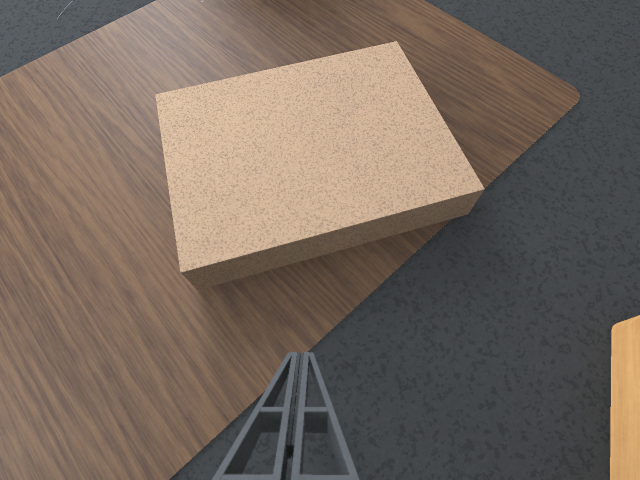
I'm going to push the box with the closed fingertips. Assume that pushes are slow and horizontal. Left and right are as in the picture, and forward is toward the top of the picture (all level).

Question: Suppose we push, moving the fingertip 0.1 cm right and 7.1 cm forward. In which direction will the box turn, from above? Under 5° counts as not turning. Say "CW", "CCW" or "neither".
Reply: neither

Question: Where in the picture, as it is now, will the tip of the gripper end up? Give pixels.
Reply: (307, 196)

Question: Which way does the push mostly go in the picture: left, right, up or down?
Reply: up
